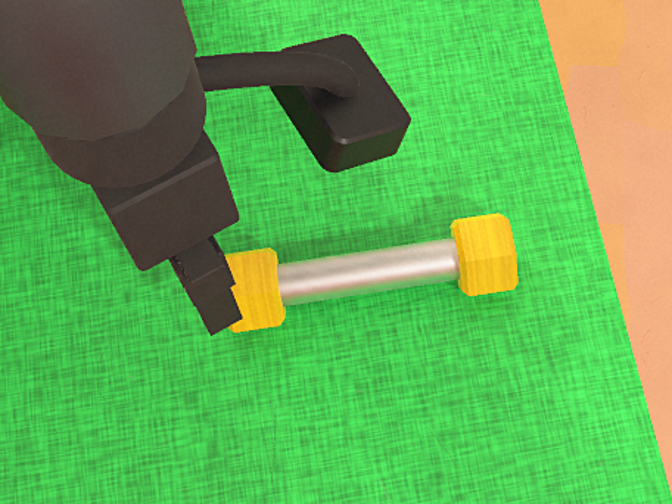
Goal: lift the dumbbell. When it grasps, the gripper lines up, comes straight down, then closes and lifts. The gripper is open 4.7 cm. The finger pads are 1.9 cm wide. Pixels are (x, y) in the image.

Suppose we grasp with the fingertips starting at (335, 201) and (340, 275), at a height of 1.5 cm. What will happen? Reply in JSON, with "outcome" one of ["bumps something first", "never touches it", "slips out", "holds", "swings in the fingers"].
{"outcome": "bumps something first"}
